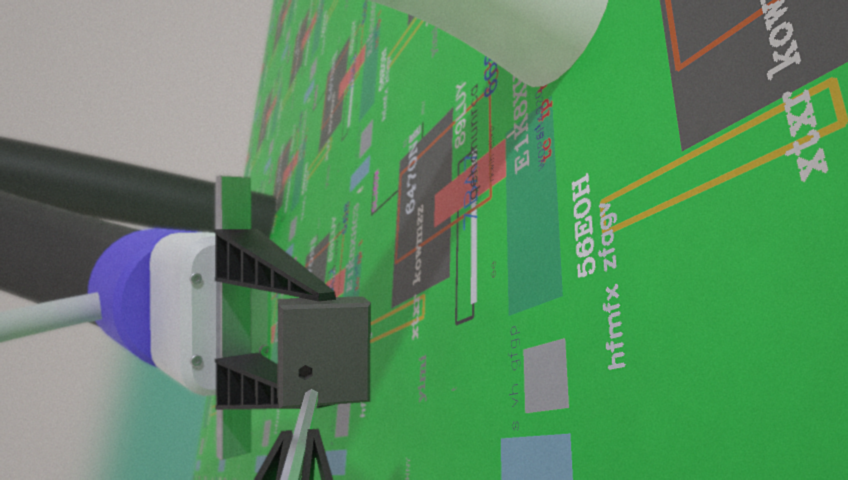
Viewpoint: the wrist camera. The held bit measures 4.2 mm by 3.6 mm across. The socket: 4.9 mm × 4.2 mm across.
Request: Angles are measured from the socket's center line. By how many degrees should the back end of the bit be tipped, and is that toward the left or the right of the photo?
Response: 11°, toward the right.
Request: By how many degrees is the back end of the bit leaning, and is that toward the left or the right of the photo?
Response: 11°, toward the left.
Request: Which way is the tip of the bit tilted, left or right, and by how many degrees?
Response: Right, 11 degrees
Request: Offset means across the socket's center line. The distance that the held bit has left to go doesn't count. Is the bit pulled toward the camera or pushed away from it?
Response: pushed
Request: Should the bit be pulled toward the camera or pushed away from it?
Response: pulled
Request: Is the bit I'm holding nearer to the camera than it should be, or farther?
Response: It's farther than it should be.
